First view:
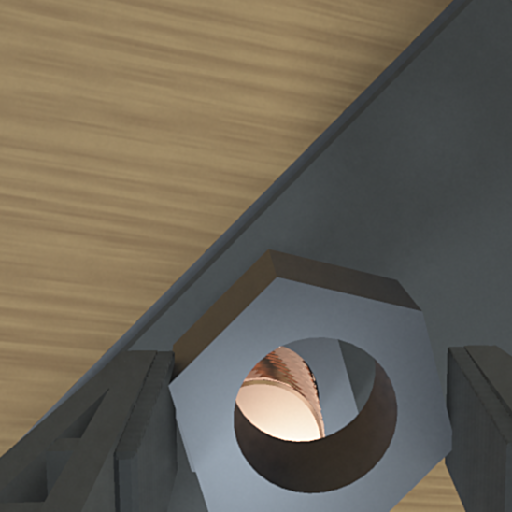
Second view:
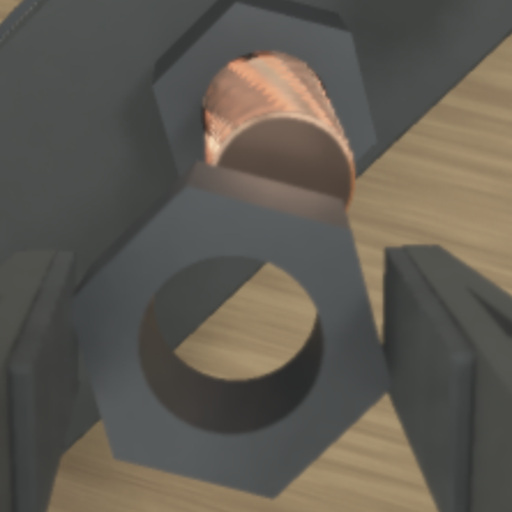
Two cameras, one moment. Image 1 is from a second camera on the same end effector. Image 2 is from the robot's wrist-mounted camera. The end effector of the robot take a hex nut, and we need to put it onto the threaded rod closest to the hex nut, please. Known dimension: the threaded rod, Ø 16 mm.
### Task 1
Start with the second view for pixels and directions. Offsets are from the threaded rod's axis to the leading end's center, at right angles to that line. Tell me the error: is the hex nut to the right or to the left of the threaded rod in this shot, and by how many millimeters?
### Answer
To the left, 7 millimeters
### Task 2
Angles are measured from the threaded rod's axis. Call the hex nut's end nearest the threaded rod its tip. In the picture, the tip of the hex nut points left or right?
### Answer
right
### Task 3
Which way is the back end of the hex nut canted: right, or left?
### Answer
It's canted left.
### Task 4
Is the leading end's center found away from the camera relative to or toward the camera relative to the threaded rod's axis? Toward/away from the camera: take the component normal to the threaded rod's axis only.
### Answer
away
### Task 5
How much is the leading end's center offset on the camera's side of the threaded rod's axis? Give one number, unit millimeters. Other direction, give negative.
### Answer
-9
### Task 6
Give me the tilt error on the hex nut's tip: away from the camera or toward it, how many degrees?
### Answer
Away from the camera, 9°
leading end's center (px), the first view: (303, 372)
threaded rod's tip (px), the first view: (259, 444)
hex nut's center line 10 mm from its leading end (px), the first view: (312, 403)
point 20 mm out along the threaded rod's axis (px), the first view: (255, 495)
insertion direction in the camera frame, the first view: [-0.08, -0.05, 1.00]
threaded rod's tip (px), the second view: (282, 183)
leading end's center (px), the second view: (235, 301)
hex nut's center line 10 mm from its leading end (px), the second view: (232, 333)
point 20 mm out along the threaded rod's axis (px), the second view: (300, 260)
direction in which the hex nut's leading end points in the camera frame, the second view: [-0.01, -0.14, 0.99]
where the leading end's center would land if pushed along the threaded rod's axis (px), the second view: (233, 272)
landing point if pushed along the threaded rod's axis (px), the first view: (301, 361)
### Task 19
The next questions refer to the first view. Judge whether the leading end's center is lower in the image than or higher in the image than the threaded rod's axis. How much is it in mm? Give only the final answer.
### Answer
higher, 10 mm
